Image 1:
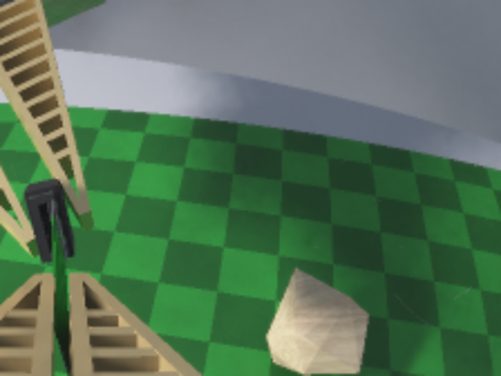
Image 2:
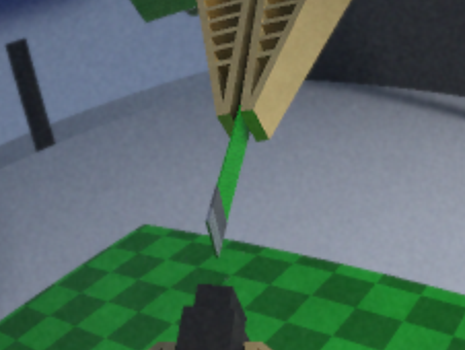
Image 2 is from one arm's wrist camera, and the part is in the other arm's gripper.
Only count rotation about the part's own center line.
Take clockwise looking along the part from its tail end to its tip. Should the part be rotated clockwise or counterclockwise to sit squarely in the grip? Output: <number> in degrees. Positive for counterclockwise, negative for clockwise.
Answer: -13
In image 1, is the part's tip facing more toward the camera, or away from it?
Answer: away
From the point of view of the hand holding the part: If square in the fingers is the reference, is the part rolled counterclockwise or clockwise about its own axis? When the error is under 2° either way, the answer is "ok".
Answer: counterclockwise
